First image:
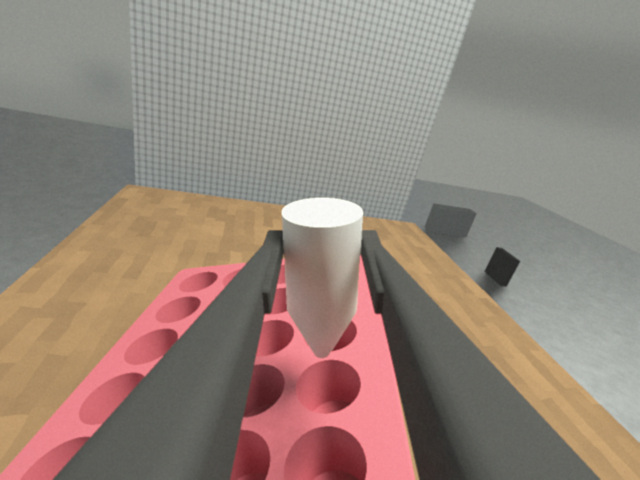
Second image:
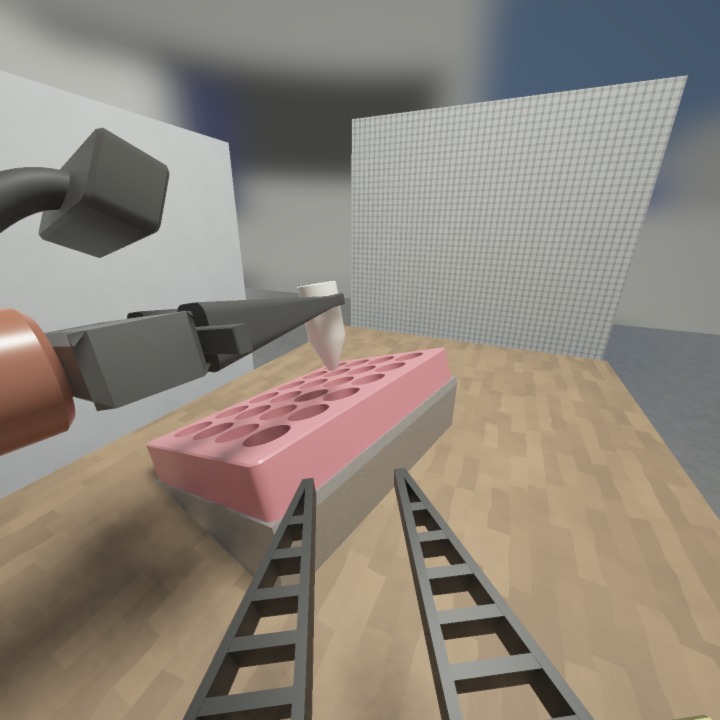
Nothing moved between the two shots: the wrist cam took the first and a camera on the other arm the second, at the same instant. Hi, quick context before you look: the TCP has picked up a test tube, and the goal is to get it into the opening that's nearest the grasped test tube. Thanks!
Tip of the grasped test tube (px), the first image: (321, 352)
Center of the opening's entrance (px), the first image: (328, 384)
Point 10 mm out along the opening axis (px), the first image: (325, 368)
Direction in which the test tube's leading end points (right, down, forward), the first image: [0.00, 0.90, 0.44]
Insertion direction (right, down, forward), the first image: [0.14, 0.90, 0.41]
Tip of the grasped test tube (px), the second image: (333, 369)
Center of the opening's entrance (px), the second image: (341, 394)
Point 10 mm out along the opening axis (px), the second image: (337, 382)
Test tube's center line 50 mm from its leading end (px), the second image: (320, 304)
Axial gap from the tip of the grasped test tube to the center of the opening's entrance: 21 mm
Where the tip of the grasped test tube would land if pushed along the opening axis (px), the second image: (340, 394)
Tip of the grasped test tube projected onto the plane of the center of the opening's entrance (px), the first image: (328, 386)
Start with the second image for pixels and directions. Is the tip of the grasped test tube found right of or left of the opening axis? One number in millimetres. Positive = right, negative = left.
-1
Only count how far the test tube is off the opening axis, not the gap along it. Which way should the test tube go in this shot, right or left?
It should go right.
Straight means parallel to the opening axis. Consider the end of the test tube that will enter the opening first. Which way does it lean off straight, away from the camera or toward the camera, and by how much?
Away from the camera, 7°
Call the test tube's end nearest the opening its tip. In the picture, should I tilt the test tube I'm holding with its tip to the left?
No
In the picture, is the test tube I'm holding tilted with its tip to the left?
Yes
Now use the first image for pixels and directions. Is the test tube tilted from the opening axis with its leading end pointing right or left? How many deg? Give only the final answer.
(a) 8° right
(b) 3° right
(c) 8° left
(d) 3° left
c
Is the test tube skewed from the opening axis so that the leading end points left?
Yes
